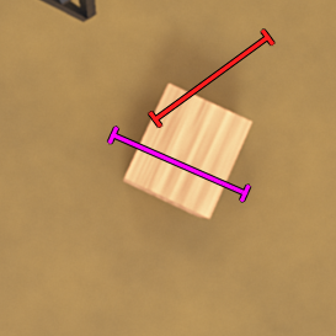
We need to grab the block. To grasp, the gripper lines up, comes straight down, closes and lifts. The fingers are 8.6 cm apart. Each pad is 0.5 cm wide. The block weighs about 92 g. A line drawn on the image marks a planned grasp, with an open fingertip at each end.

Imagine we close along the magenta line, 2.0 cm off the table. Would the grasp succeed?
Yes.
